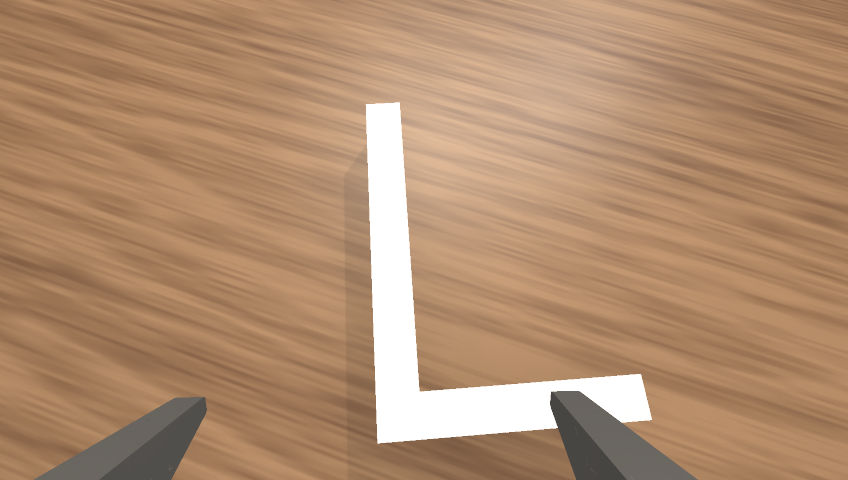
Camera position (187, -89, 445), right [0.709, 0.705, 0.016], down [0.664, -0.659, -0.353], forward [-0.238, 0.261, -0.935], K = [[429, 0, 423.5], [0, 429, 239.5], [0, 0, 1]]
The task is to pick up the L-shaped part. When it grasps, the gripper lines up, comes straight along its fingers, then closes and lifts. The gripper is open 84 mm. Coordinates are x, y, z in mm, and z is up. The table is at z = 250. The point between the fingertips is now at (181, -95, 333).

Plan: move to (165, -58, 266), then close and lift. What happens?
It's held firmly, and lifts cleanly.

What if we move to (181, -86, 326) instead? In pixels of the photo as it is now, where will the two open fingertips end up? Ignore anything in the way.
(245, 377) and (564, 372)

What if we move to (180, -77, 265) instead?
(319, 366) and (527, 363)

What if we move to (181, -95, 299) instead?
(255, 403) and (519, 398)
